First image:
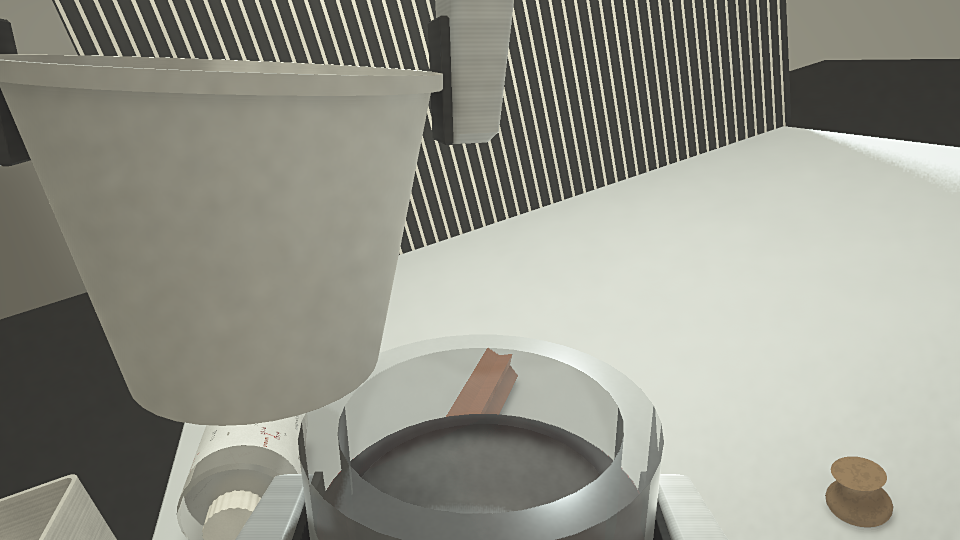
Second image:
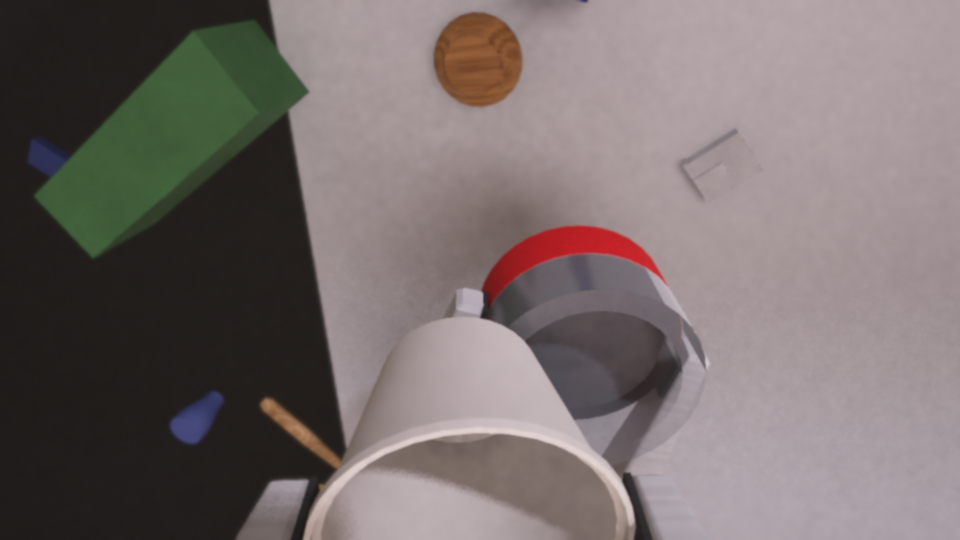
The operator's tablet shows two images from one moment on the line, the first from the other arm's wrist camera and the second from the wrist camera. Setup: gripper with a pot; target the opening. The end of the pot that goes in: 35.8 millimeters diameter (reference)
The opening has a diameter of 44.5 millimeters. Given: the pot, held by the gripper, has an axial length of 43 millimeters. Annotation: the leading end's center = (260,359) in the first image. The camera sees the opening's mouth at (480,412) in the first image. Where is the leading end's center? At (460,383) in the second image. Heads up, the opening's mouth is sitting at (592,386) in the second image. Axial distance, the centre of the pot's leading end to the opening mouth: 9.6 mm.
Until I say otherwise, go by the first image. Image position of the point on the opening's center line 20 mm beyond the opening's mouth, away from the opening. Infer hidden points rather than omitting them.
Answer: (479,296)
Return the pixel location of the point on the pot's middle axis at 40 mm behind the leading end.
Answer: (239,90)
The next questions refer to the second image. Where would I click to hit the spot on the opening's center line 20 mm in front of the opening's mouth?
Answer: (609,445)
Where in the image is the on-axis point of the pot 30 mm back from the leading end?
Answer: (467,488)
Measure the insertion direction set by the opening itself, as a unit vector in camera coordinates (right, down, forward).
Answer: [-0.02, -0.47, 0.88]
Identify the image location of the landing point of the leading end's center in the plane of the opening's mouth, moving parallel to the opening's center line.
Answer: (460,357)
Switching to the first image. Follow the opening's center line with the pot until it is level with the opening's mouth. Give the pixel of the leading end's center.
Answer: (268,412)
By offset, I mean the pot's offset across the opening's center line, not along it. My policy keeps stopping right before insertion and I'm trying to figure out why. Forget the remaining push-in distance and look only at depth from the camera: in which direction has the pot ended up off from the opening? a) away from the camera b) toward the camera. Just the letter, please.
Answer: a
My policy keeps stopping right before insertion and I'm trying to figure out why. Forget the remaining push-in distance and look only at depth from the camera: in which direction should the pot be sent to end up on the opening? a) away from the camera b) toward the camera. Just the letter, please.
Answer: b
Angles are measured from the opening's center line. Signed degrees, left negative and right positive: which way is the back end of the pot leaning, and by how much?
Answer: +3.1°
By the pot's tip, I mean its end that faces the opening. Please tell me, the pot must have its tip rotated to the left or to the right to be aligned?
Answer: To the right.
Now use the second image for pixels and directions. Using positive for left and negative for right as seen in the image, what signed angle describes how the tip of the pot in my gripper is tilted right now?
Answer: 3.1°
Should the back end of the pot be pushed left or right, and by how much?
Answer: Left, 3.1°
